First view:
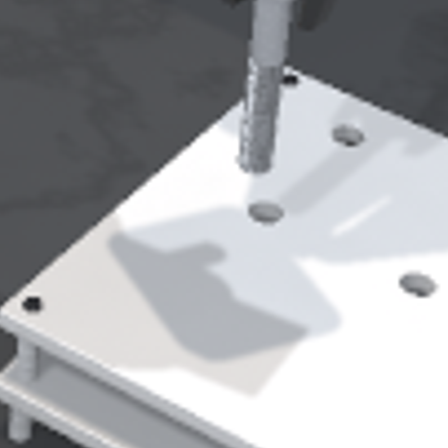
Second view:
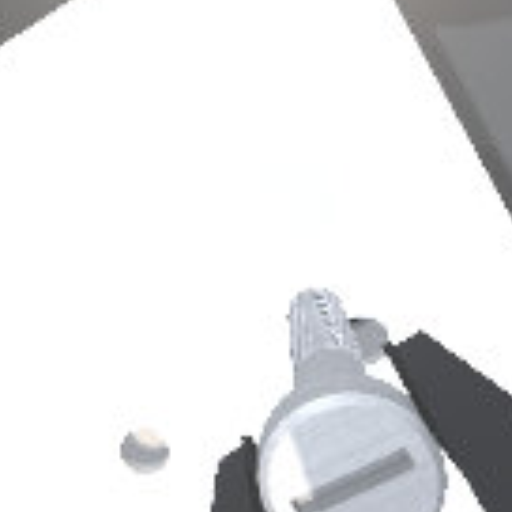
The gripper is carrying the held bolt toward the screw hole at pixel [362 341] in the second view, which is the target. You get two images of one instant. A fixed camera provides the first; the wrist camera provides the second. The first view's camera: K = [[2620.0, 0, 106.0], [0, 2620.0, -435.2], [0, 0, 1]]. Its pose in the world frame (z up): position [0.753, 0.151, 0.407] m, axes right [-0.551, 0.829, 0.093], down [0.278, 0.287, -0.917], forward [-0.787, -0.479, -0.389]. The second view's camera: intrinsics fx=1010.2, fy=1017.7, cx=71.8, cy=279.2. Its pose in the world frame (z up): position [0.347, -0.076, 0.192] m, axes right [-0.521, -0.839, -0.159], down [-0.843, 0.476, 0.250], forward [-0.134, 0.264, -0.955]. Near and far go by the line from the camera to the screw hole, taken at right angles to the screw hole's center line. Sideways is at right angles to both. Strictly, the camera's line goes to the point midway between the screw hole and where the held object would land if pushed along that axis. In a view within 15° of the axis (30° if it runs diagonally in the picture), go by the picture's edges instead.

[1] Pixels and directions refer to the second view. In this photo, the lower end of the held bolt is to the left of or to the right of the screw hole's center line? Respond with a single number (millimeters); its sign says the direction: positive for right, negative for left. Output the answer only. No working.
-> -5.1
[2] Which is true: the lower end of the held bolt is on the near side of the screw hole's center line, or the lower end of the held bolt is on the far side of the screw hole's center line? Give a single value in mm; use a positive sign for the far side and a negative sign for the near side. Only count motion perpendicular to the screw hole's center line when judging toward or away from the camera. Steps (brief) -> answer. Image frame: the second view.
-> The second view: tip at (315, 314), screw hole at (362, 341)
The first view: tip at (254, 164), screw hole at (265, 212)
Let g be the gap along the axis, d the offset away from the second view's camera, and s the offset to the right in the second view
s ≈ -5.1 mm
In the second view it looks -5.4 mm out along the axis: 0.33 g + 0.94 d + 0.04 s = -5.4
In the first view it looks 9.9 mm out along the axis: 0.81 g + 0.47 d + 0.36 s = 9.9
Solving: g = 22.2 mm, d = -13.3 mm
=> -13.3
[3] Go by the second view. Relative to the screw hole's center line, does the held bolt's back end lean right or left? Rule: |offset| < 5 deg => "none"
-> none
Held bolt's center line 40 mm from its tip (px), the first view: (272, 16)
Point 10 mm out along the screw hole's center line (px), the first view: (270, 177)
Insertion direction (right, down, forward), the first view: [-0.09, 0.92, 0.39]
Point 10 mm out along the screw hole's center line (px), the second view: (370, 362)
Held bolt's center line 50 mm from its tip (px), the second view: (346, 456)
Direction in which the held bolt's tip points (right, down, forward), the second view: [0.18, -0.22, 0.96]
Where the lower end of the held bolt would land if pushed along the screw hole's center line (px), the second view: (305, 273)
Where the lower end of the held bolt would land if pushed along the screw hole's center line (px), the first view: (243, 245)
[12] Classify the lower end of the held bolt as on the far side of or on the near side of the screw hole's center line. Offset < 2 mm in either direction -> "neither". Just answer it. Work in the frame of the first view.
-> Near side
